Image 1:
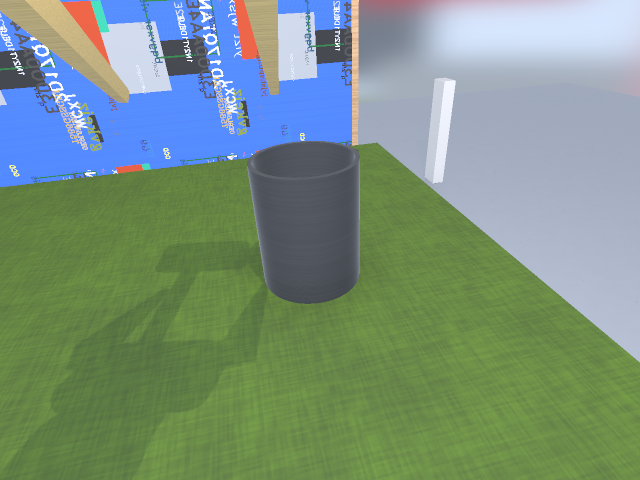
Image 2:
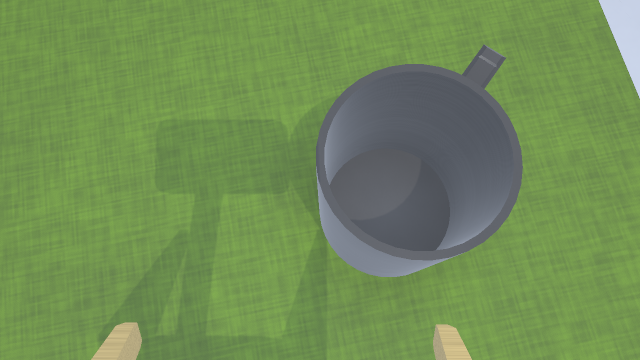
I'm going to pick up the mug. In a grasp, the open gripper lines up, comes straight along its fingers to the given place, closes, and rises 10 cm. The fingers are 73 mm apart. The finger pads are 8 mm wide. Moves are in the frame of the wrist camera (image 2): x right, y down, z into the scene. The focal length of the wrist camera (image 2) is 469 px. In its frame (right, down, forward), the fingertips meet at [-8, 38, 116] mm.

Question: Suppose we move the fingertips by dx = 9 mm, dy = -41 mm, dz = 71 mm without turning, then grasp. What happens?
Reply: It slips out as the fingers close.

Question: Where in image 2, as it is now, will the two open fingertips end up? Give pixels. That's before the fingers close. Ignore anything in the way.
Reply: [230, 172] and [413, 172]

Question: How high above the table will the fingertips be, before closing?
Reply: 107 mm

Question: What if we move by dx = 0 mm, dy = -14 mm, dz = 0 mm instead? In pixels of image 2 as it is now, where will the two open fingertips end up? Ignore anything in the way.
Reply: [139, 274] and [434, 276]

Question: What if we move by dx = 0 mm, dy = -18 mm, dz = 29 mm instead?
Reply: [175, 244] and [411, 245]

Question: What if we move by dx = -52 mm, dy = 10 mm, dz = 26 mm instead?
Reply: [2, 337] and [241, 339]

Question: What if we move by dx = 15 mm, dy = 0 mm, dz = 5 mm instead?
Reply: [204, 325] and [488, 327]

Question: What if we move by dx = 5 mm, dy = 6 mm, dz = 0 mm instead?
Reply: [160, 354] and [455, 356]

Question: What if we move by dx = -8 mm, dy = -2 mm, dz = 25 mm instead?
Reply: [145, 298] and [386, 300]
